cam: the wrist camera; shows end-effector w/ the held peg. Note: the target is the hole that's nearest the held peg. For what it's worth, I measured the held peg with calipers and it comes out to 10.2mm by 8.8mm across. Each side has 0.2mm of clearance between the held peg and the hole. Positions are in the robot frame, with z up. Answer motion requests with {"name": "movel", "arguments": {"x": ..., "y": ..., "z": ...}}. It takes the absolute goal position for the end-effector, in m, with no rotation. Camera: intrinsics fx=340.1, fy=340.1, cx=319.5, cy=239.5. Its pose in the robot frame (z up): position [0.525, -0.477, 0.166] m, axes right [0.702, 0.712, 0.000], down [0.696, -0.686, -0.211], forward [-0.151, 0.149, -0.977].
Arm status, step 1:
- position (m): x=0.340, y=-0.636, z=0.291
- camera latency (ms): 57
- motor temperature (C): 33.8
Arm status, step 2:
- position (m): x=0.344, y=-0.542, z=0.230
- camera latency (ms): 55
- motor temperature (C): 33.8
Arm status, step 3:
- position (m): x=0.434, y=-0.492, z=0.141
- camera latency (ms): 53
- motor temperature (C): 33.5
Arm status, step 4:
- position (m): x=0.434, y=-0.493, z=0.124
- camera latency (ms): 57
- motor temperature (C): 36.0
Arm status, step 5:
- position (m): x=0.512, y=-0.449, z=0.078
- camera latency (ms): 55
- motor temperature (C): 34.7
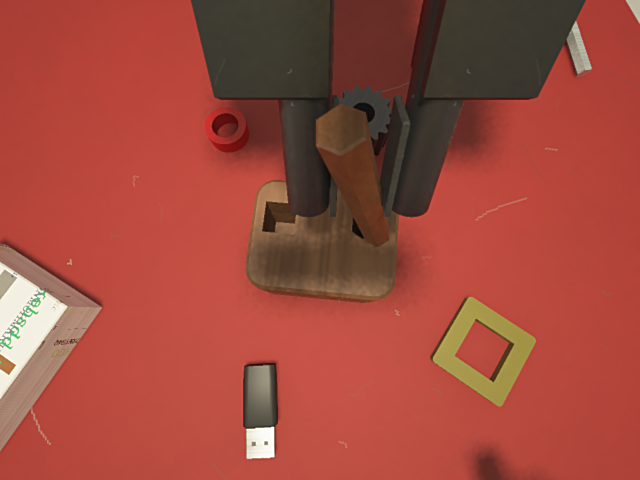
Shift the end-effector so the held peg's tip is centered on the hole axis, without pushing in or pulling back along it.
{"name": "movel", "arguments": {"x": 0.505, "y": -0.449, "z": 0.078}}
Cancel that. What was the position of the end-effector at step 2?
x=0.344, y=-0.542, z=0.230
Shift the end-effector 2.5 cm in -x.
{"name": "movel", "arguments": {"x": 0.487, "y": -0.449, "z": 0.078}}
